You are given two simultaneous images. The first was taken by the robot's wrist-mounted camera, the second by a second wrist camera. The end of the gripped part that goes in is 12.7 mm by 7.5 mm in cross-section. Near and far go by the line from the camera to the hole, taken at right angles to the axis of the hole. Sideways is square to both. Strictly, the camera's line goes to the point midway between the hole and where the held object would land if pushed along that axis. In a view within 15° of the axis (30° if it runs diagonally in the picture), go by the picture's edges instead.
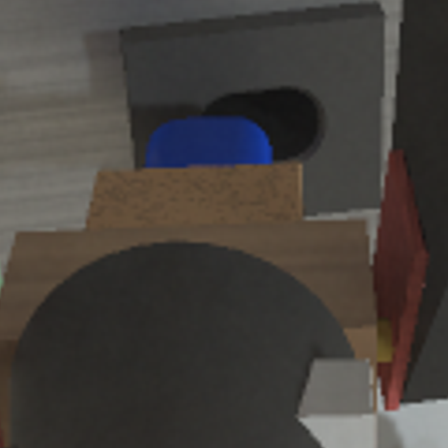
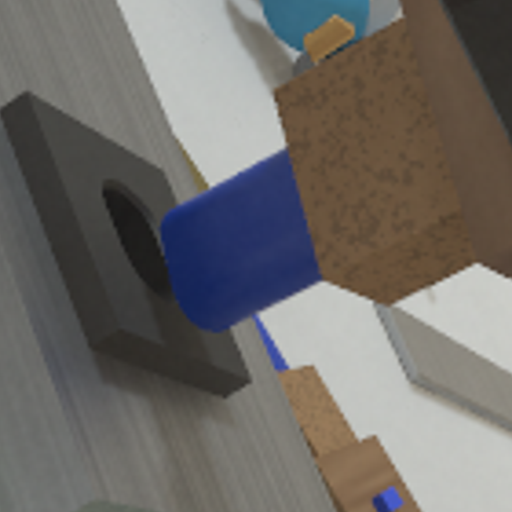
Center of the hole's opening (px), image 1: (259,130)
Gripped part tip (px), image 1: (209,152)
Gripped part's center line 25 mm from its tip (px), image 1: (199,264)
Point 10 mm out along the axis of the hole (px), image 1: (274,179)
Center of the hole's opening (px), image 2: (144,241)
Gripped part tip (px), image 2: (192,273)
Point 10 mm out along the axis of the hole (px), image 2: (228,186)
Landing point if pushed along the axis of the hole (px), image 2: (164,291)
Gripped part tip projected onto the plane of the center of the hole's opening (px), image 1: (204,136)
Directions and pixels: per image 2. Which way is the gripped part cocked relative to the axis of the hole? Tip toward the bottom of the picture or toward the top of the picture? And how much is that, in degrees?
Up, 4°
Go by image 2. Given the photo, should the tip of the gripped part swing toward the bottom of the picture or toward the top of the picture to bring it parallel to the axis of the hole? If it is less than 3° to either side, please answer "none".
Down
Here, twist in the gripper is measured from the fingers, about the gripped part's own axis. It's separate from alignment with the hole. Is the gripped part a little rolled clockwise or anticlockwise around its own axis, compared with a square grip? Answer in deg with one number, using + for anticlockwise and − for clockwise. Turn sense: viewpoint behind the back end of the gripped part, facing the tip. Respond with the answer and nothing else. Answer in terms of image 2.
0
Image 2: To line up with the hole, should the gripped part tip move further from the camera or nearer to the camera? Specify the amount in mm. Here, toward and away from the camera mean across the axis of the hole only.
Further, 3 mm
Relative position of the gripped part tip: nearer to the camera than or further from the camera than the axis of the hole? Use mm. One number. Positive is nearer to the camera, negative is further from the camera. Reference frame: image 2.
3
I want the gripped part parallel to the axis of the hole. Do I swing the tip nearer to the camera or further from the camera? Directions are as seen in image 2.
Nearer
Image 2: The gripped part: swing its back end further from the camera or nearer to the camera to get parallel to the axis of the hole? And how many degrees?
Further, 10°
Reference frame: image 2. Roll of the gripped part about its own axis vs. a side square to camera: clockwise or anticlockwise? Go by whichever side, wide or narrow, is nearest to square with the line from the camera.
Clockwise
